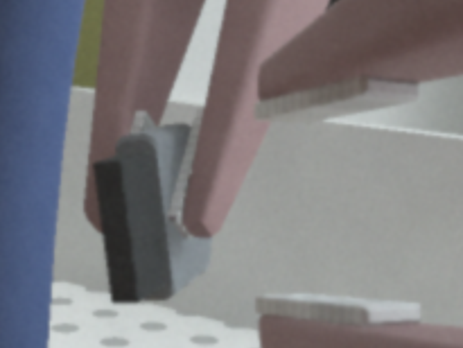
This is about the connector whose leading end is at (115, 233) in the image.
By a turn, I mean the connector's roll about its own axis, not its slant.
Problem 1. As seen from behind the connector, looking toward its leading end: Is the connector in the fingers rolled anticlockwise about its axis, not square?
no
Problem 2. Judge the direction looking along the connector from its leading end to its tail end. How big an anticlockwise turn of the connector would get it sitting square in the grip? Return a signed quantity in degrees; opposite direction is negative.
-4
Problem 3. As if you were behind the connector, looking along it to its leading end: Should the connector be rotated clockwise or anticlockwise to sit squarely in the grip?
anticlockwise
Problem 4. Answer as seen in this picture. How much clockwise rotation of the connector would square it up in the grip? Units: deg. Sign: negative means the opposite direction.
4
